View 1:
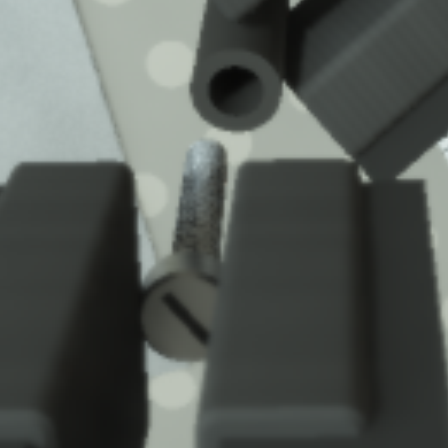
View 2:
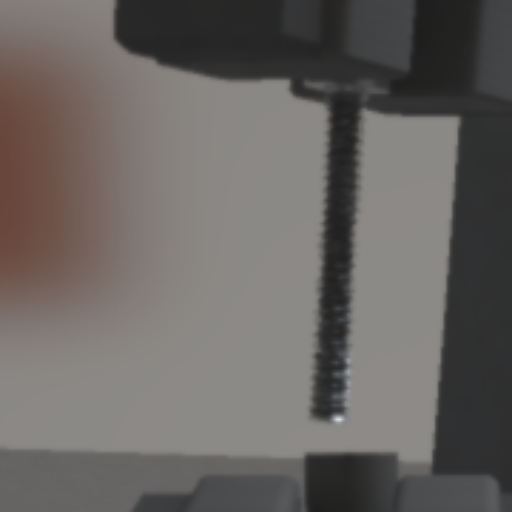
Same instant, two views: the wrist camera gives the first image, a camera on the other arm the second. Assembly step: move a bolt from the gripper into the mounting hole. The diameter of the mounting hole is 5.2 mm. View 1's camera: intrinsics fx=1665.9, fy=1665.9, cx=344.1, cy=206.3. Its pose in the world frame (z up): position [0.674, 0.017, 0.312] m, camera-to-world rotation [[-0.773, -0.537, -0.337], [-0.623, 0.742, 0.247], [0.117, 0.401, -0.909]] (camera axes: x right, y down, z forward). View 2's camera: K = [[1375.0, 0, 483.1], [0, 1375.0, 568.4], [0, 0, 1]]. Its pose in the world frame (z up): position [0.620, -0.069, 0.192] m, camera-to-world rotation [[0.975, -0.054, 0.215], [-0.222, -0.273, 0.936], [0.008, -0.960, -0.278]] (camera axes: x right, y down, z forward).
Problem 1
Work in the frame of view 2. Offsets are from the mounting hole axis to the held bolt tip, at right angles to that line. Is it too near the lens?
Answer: No
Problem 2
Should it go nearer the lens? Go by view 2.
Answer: Yes
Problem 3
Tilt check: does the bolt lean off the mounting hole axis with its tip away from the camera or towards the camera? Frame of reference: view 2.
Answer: away
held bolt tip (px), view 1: (207, 158)
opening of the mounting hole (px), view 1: (235, 91)
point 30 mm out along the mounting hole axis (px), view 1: (211, 262)
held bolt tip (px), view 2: (328, 420)
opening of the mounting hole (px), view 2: (351, 453)
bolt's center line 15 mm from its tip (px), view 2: (337, 258)
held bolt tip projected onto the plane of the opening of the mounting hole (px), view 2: (328, 451)
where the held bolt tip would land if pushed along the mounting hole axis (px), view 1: (209, 143)
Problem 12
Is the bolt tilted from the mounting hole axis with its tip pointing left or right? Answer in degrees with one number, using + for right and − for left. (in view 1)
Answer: -1
